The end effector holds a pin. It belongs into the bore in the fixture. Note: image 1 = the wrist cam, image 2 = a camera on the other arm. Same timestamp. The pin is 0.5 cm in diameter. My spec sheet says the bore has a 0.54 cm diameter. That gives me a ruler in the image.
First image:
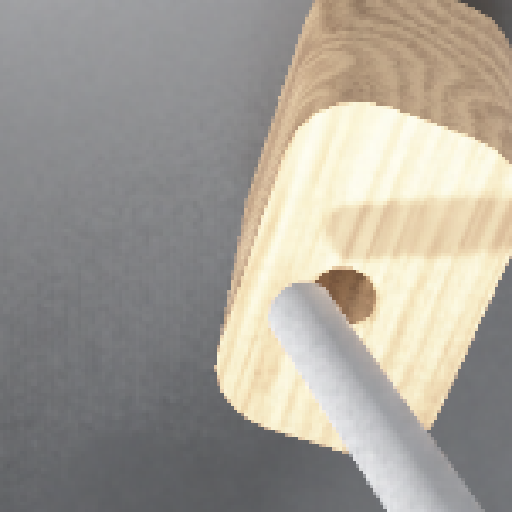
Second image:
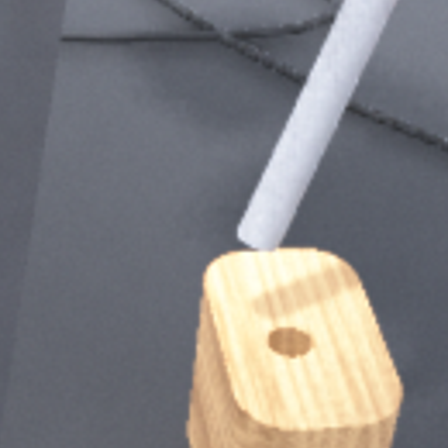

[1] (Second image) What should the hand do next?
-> Tilt the pin's rear end 16° left and 16° toward the camera, pivoting on its tip. Move the pin 5 mm right and 3 mm toward the camera. Then push it straight in.
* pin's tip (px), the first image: (300, 312)
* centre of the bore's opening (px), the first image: (343, 299)
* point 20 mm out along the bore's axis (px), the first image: (331, 444)
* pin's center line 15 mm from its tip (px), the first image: (370, 416)
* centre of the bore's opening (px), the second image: (289, 339)
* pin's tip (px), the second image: (257, 240)
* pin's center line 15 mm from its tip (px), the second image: (311, 125)
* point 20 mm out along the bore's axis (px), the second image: (312, 202)
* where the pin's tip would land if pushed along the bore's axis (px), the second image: (246, 316)
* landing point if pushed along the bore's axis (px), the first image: (310, 236)
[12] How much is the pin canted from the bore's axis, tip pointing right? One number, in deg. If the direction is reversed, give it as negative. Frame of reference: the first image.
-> -22
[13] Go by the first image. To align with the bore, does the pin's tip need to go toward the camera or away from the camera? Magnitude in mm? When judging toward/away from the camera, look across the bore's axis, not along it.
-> away, 5 mm
